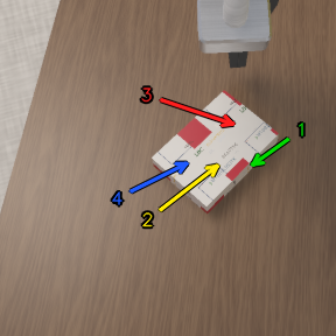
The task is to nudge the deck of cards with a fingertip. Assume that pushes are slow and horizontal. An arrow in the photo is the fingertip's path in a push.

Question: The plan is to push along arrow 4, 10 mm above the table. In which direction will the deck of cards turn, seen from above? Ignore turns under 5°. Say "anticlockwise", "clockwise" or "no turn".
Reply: no turn
